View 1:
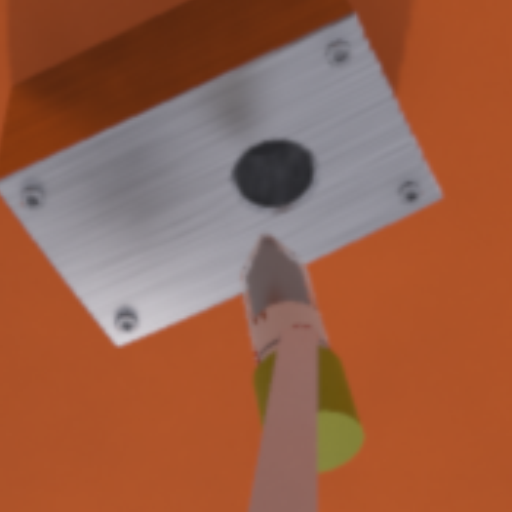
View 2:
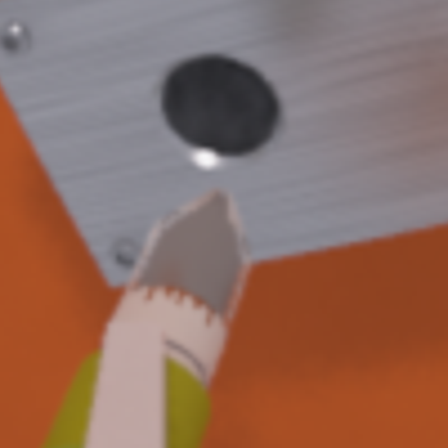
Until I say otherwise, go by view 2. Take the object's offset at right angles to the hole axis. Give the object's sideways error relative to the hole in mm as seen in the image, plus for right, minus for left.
+4 mm
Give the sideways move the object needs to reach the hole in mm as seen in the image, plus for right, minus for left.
-4 mm
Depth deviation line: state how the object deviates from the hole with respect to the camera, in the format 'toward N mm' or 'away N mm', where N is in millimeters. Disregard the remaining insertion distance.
toward 2 mm
